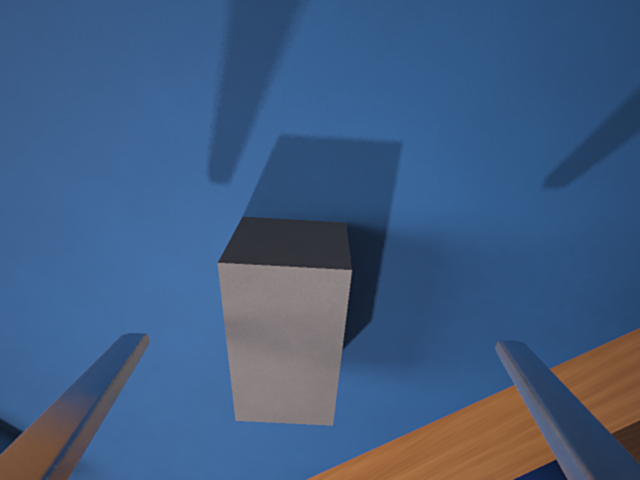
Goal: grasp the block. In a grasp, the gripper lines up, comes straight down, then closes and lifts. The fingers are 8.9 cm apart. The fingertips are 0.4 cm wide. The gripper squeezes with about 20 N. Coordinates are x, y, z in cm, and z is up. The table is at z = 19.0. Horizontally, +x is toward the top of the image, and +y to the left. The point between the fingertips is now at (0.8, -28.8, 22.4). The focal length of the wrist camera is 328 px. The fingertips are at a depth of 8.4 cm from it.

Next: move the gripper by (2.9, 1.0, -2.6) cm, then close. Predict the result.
The fingers miss it, and close on air.

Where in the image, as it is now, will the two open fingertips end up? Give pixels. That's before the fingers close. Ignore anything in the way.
(133, 194) and (446, 199)

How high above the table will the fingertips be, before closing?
0.8 cm

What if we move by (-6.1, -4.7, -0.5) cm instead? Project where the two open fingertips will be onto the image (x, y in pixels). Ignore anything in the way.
(329, 453) and (579, 459)

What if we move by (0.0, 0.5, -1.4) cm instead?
(155, 303) and (458, 308)
